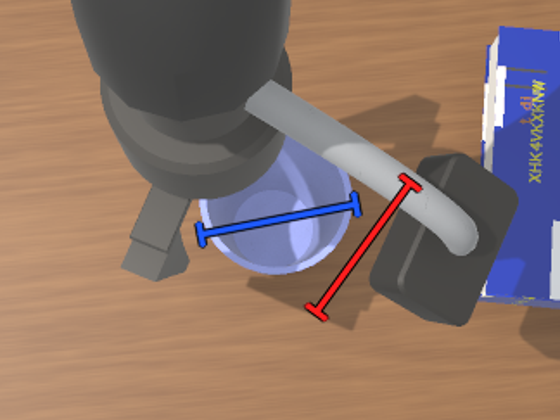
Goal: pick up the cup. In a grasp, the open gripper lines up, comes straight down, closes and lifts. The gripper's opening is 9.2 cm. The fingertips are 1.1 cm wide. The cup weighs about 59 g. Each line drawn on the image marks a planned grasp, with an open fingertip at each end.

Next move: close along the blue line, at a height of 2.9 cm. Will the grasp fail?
No
